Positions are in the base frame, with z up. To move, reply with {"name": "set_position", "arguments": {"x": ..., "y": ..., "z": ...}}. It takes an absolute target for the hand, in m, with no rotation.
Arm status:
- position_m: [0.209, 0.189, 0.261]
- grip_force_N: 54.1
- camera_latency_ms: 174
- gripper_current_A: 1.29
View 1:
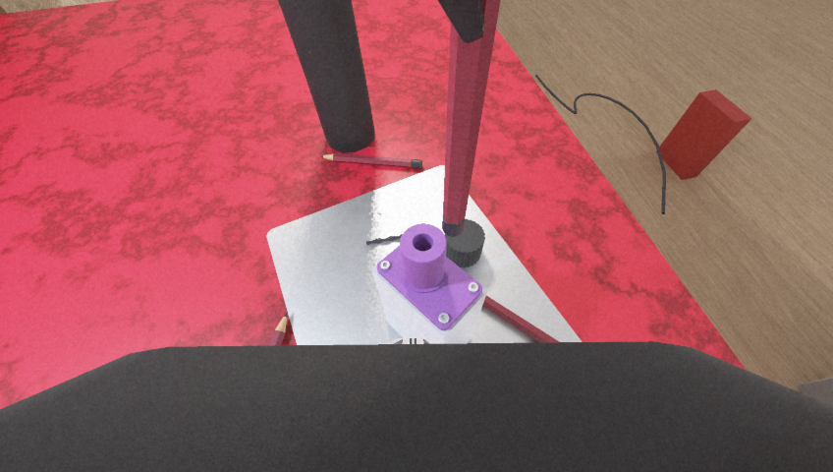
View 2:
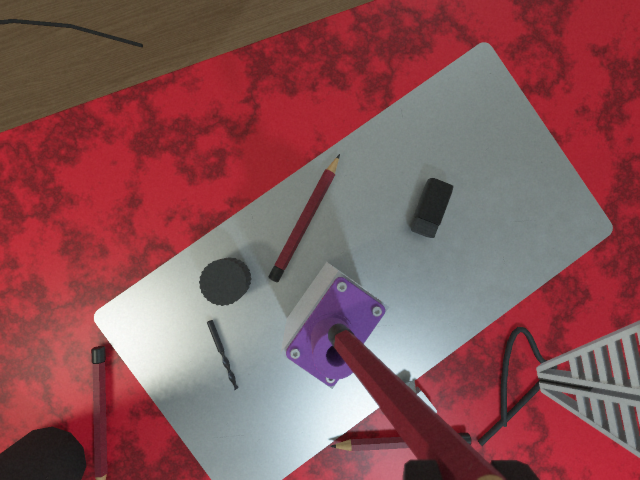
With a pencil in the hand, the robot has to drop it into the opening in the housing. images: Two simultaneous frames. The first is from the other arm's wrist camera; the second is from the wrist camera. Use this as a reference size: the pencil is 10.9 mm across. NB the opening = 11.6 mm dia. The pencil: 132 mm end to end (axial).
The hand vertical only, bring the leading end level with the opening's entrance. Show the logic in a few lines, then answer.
Now at [0.209, 0.189, 0.261]
Move by [0.000, 0.000, -0.015]
x: 0.209 + 0.000 = 0.209
y: 0.189 + 0.000 = 0.189
z: 0.261 - 0.015 = 0.246
So: {"name": "set_position", "arguments": {"x": 0.209, "y": 0.189, "z": 0.246}}
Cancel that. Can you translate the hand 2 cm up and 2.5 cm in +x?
{"name": "set_position", "arguments": {"x": 0.234, "y": 0.189, "z": 0.281}}
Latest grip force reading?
54.1 N
